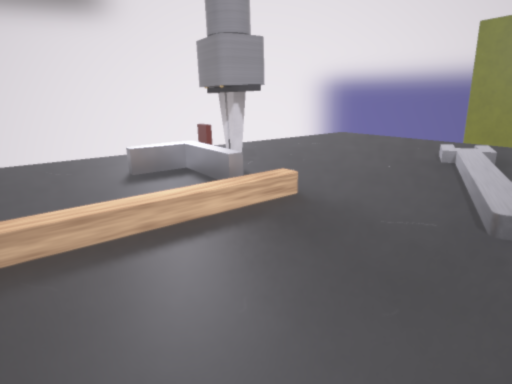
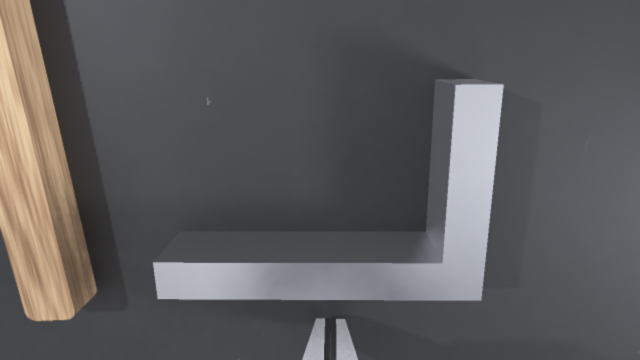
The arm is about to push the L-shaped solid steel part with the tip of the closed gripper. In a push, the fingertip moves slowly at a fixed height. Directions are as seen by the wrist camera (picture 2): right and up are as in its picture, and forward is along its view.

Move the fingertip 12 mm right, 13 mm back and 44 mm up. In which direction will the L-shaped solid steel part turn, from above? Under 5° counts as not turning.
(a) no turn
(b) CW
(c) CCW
a

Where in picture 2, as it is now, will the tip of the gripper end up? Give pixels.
[361, 224]

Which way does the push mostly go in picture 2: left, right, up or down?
up

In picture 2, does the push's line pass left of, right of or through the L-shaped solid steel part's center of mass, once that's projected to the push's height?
Through it
